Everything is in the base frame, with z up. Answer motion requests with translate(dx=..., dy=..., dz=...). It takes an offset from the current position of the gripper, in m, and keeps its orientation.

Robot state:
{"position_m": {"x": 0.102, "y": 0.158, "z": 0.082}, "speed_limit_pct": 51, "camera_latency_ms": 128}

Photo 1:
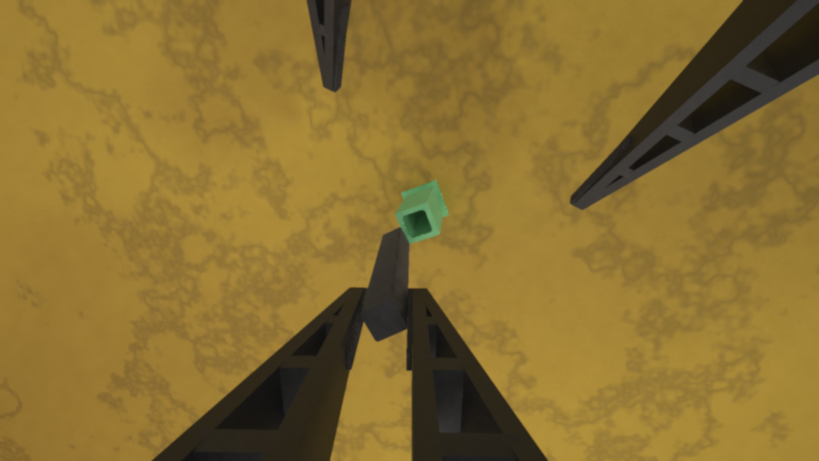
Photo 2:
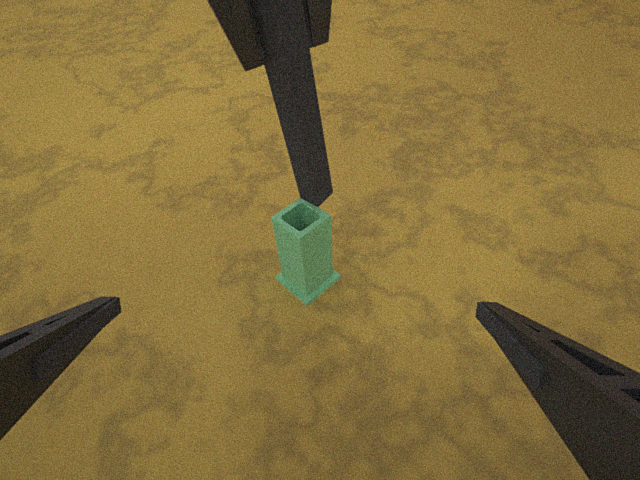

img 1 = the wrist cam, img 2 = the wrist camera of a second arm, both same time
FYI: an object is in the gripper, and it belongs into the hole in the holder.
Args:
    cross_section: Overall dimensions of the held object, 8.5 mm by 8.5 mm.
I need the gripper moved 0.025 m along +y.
translate(dx=0.000, dy=0.025, dz=0.000)
